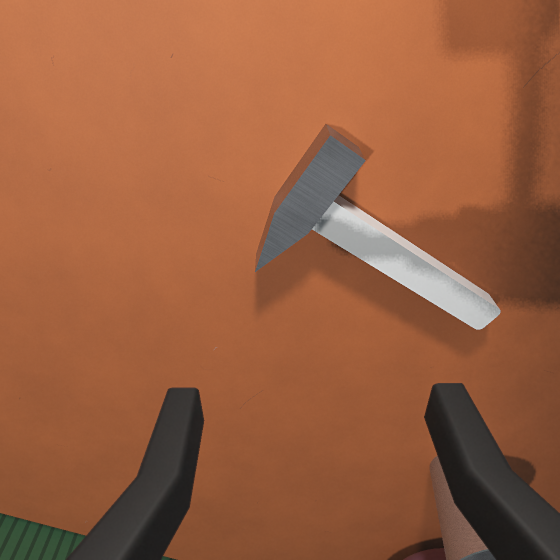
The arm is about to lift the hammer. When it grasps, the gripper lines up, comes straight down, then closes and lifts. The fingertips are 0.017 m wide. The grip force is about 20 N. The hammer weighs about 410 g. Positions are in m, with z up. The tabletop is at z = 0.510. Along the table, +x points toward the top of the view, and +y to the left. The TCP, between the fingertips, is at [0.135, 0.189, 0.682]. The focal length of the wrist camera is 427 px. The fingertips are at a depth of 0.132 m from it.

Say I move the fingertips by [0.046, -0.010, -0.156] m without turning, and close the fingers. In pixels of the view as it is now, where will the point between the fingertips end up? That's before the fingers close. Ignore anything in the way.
[315, 122]

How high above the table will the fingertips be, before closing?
0.016 m

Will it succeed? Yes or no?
No

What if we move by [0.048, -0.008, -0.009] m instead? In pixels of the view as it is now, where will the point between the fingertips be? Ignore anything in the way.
[351, 255]

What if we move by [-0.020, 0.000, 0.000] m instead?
[312, 443]
